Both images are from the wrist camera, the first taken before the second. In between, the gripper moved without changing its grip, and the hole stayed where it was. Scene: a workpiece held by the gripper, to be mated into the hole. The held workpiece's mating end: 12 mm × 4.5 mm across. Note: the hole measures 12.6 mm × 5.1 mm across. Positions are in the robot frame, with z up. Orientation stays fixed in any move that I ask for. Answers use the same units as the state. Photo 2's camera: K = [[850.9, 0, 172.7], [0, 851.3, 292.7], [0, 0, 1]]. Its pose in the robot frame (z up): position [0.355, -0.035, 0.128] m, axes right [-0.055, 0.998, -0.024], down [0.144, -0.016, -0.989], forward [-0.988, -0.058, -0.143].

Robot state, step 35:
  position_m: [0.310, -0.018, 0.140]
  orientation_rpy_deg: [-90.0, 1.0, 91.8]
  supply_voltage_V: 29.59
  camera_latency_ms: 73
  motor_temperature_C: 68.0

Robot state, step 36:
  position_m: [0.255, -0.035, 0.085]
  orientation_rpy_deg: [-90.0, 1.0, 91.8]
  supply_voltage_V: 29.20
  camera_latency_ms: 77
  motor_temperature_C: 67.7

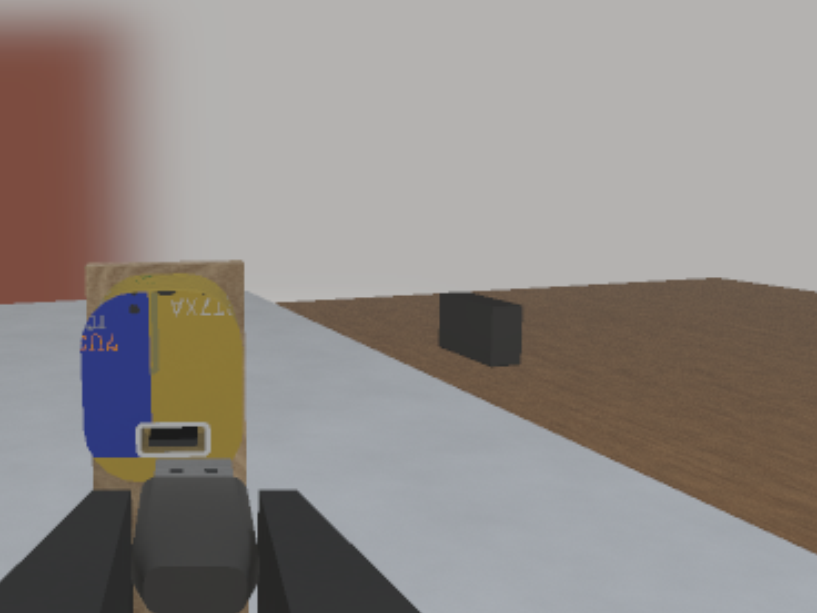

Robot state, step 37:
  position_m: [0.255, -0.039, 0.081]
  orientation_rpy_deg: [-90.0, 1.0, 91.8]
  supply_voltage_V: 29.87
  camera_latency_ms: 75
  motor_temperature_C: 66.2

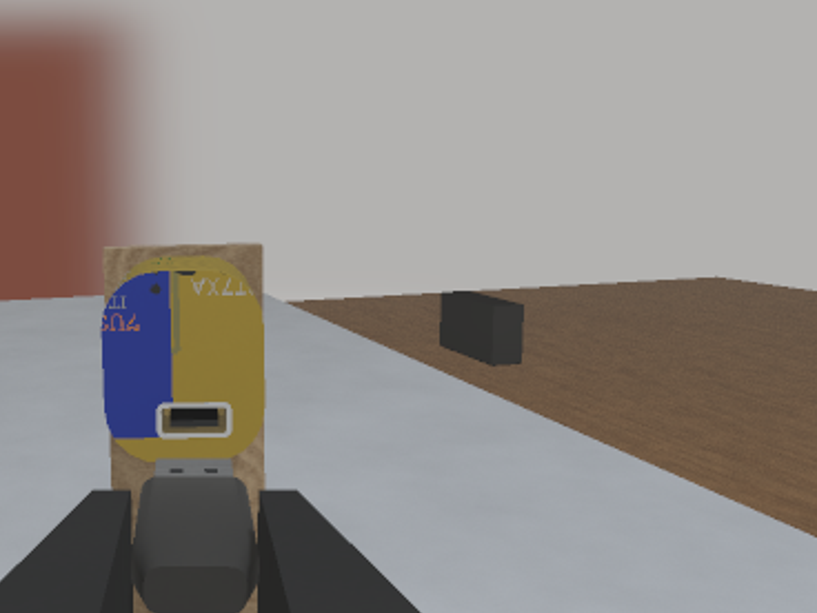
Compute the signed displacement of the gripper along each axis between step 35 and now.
[-0.055, -0.021, -0.059]
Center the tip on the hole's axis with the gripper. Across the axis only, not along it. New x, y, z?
[0.255, -0.039, 0.081]
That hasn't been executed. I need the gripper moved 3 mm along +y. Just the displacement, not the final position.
[0.000, 0.003, 0.000]
